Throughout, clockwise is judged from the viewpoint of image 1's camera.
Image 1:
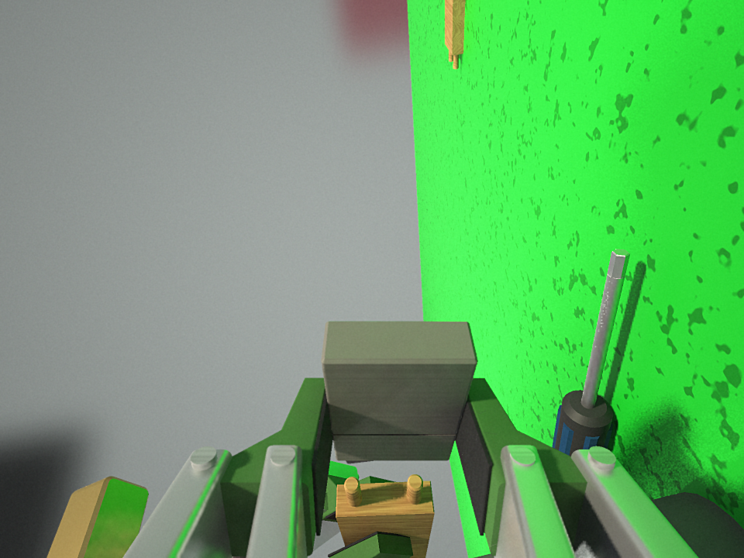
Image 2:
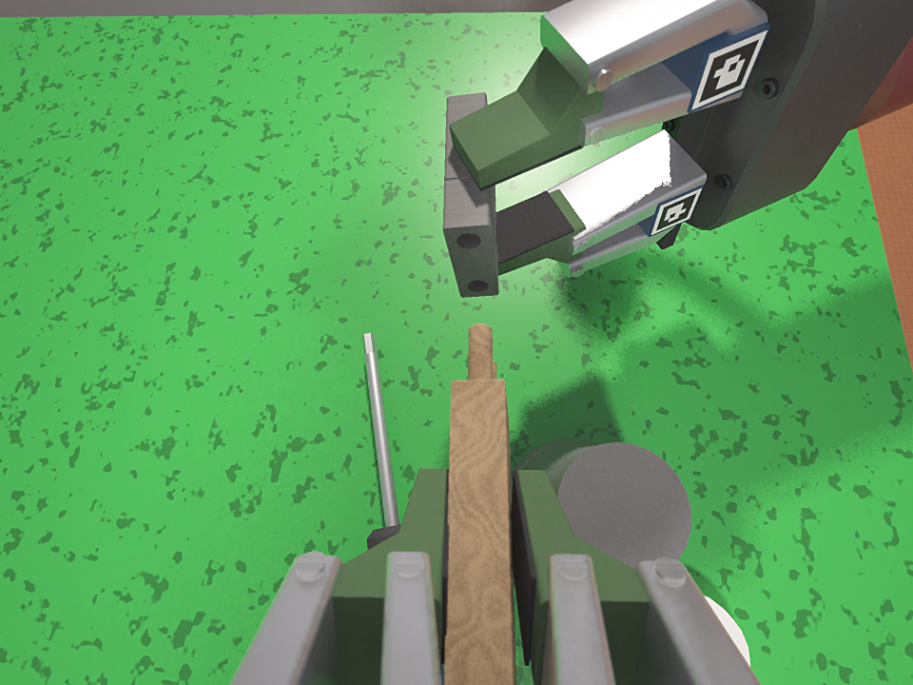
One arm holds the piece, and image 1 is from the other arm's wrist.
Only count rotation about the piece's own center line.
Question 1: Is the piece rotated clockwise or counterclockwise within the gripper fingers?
Clockwise
